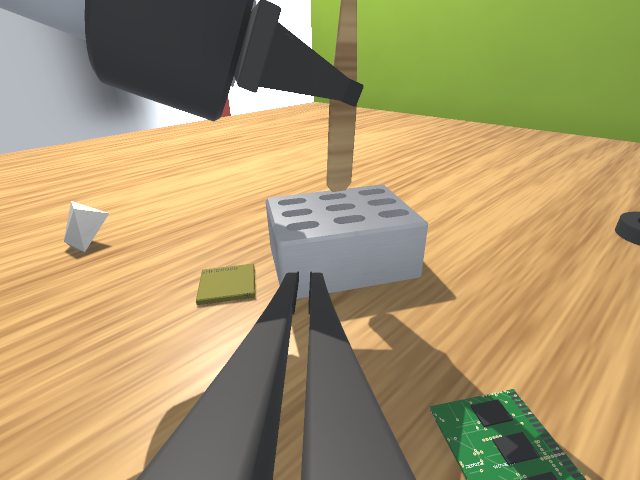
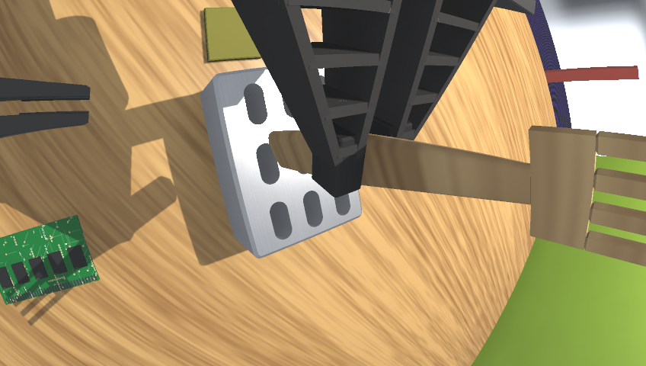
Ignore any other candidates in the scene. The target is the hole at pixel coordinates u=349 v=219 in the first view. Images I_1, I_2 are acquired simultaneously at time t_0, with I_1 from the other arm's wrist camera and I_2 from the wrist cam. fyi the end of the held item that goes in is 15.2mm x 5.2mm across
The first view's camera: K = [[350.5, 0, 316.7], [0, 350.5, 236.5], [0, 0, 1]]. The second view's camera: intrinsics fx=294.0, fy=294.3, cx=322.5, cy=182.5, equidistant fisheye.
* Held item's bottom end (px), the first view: (338, 190)
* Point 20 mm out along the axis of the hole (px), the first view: (349, 187)
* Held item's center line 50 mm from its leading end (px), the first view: (343, 94)
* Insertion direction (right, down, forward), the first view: [0.03, 0.87, 0.48]
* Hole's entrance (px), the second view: (268, 163)
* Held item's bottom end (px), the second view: (275, 148)
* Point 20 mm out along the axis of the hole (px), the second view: (286, 165)
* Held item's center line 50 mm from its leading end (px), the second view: (356, 158)
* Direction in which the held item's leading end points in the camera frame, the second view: [-0.54, -0.15, 0.83]
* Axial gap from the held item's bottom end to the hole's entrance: 21 mm
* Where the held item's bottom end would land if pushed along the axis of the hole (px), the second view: (257, 149)
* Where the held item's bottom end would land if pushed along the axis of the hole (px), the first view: (338, 223)
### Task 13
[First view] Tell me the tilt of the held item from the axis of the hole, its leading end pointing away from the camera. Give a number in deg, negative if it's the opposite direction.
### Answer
-1
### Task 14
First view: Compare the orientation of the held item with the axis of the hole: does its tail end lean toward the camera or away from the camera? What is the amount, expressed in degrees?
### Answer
Away, 1°
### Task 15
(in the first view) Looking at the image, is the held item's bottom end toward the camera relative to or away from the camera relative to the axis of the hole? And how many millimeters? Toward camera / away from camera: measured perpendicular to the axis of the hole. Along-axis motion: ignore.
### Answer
Toward, 6 mm
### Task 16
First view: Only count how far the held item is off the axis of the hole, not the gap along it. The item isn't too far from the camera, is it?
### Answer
No, it isn't.
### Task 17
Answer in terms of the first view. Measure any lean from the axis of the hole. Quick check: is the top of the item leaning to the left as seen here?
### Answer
No.
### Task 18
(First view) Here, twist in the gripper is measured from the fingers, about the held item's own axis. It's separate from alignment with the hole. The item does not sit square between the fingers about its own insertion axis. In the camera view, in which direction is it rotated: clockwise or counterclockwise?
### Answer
Counterclockwise
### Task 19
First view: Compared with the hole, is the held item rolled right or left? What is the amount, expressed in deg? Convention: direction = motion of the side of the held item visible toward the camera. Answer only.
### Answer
Right, 13°
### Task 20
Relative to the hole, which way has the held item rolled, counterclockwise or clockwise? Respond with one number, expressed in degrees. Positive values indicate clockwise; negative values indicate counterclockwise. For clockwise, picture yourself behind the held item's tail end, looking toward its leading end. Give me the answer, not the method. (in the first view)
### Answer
-13
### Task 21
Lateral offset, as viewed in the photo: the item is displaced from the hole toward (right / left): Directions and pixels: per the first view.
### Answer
Left
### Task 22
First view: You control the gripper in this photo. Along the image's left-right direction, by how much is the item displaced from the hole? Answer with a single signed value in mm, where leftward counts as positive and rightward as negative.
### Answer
+6 mm
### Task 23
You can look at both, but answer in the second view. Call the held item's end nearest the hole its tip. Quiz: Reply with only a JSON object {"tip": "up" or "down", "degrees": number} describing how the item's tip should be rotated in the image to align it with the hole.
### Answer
{"tip": "down", "degrees": 3}
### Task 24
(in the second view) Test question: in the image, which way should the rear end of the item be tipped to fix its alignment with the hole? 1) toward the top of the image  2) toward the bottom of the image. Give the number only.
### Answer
1
